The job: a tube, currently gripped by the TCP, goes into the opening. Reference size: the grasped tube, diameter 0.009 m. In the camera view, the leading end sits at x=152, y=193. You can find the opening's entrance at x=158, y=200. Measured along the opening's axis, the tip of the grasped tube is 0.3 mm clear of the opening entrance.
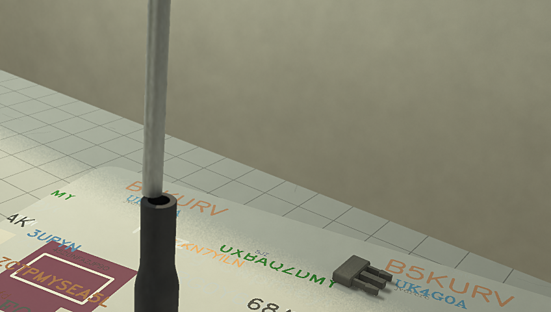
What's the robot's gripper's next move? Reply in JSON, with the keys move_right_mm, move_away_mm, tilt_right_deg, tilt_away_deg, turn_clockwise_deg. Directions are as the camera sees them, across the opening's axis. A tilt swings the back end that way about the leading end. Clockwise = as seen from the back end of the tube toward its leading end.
{"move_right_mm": 3.1, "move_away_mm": -5.6, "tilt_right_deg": -1, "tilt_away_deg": -2, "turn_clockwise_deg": 0}
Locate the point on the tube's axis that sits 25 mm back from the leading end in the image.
x=154, y=140
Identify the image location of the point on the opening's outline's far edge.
x=159, y=194
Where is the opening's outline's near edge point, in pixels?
x=158, y=205
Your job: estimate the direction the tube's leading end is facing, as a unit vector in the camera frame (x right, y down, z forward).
[-0.10, 0.92, 0.37]
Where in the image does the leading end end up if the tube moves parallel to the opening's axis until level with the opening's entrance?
x=152, y=194
